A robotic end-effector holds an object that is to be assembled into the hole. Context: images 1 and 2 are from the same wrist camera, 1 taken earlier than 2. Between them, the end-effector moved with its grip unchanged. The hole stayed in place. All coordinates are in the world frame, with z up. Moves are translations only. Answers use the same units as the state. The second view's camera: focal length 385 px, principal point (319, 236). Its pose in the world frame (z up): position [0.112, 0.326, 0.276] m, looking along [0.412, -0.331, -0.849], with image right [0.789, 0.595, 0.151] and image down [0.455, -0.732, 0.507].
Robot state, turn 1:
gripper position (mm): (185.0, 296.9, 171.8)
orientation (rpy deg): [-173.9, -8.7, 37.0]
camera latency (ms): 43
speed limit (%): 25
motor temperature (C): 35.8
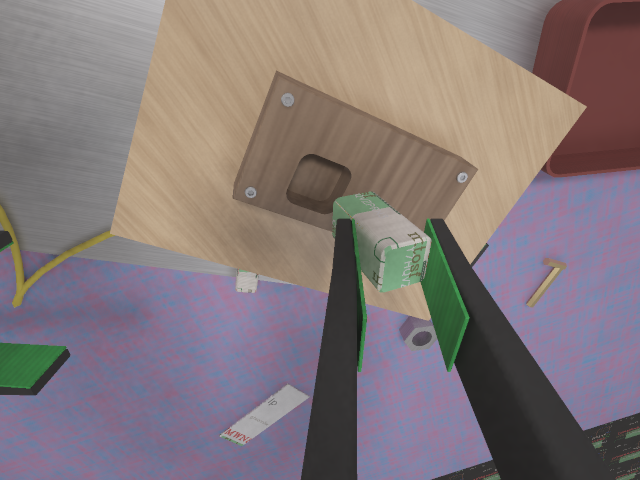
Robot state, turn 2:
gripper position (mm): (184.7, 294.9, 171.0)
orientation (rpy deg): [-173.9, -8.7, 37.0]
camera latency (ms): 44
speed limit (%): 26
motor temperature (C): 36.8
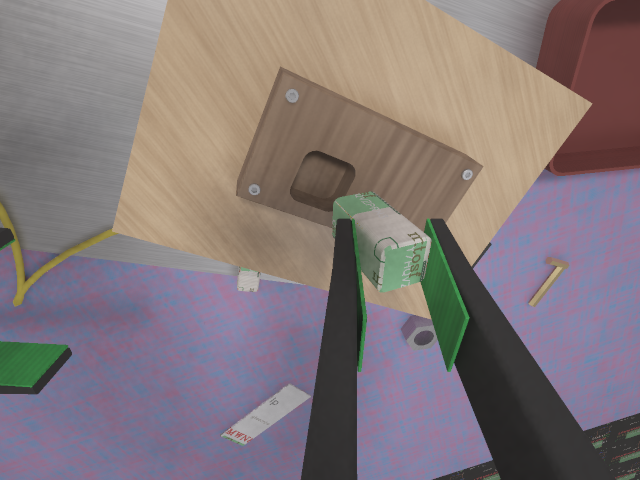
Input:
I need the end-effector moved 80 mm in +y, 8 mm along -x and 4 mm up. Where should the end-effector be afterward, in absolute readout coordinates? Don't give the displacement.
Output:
(176.7, 374.9, 175.0)
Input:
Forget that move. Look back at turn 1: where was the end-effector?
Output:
(185.0, 296.9, 171.8)
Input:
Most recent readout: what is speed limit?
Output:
26%
